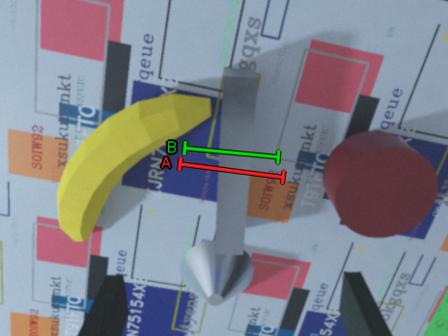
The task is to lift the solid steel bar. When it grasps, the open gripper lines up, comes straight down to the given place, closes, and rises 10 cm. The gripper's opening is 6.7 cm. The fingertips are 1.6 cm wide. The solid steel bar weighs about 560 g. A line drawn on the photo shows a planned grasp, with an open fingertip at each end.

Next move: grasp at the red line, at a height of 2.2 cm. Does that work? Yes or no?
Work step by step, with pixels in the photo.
Open fingertips: (180, 163) and (283, 177)
Way in: clear.
The fingers overlap it by 0.9 cm from their tips.
Width at the pads: 2.0 cm
Once gripped, the pads press on it head-on.
Weight: about 560 g
Center of mass: (234, 164), 0.2 cm horizontally from the middle of where it's gripped
The pads can hold that.
Answer: Yes
